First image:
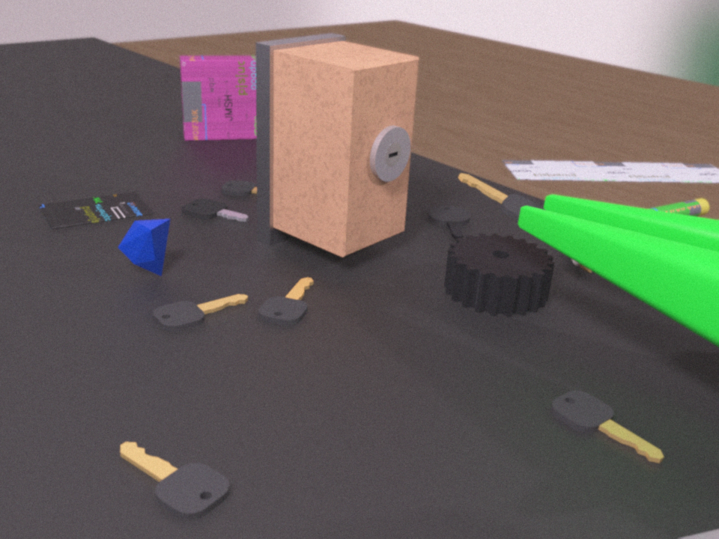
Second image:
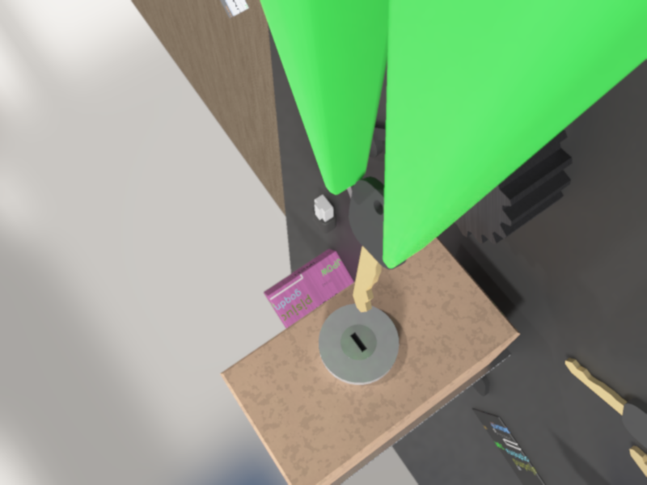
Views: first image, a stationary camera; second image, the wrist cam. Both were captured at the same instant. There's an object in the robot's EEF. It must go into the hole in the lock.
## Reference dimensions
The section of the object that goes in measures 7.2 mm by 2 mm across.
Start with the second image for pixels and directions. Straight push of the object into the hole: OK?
No. Swing the object's tail end 7° left and 20° down in the image, pivoting on its tip. Then guide it straight in.
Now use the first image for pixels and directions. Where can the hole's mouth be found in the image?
(393, 154)
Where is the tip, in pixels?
(459, 175)
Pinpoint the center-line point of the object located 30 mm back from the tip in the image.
(512, 204)
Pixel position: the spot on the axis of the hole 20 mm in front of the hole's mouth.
(423, 164)
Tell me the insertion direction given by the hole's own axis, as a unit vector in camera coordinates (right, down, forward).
[-0.75, -0.33, 0.58]
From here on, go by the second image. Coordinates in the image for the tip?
(361, 308)
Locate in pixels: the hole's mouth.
(358, 342)
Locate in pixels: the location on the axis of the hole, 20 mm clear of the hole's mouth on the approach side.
(359, 327)
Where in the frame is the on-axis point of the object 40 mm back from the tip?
(381, 212)
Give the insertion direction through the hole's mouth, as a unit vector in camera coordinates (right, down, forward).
[0.03, 0.41, 0.91]
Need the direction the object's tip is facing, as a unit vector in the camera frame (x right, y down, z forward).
[-0.09, 0.69, 0.72]
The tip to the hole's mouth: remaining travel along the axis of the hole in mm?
42.8 mm
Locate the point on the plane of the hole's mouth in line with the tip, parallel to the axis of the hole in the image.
(358, 342)
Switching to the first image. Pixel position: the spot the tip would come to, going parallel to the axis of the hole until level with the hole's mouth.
(393, 154)
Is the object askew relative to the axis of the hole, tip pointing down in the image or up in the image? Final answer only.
up
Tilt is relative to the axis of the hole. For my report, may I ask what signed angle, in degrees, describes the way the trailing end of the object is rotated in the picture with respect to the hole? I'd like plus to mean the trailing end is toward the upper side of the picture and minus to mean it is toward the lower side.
-11°
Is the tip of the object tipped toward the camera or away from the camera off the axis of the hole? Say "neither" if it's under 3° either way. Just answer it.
toward
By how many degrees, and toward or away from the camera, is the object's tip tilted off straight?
18 degrees, toward the camera.
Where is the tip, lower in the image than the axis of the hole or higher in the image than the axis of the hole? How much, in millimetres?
lower, 0.1 mm
